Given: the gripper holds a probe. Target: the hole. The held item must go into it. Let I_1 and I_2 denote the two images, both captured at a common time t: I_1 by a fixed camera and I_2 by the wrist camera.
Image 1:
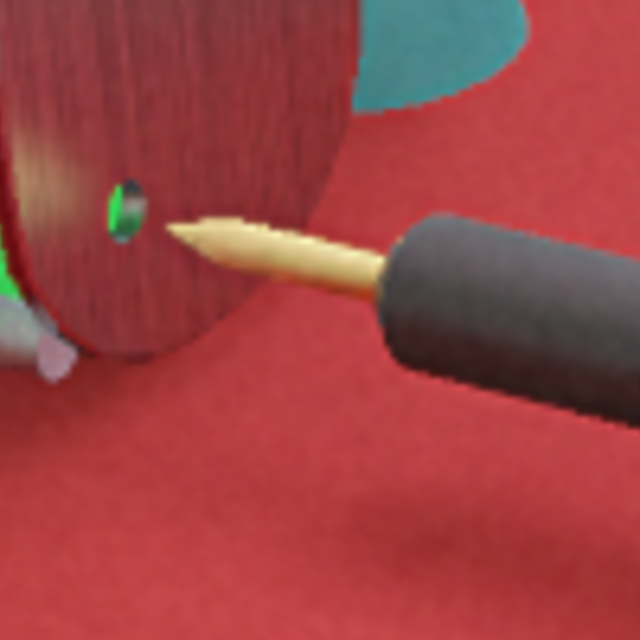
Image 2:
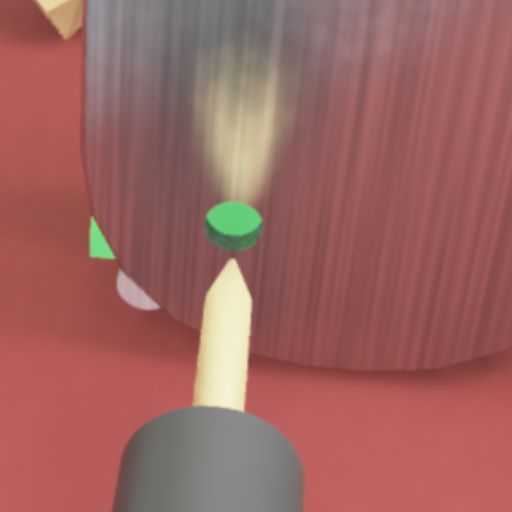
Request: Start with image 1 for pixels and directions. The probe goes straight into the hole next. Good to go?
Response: Yes. It's lined up and straight, so push it straight in.
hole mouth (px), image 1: [126, 211]
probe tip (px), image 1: [171, 228]
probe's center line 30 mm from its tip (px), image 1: [521, 315]
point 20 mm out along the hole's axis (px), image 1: [356, 268]
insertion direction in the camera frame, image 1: [-0.77, -0.14, 0.62]
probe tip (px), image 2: [232, 261]
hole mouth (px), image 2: [233, 226]
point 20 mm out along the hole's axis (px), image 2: [219, 402]
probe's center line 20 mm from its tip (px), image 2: [214, 449]
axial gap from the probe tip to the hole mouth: 4 mm
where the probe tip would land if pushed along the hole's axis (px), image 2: [234, 232]
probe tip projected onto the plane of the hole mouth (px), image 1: [128, 218]
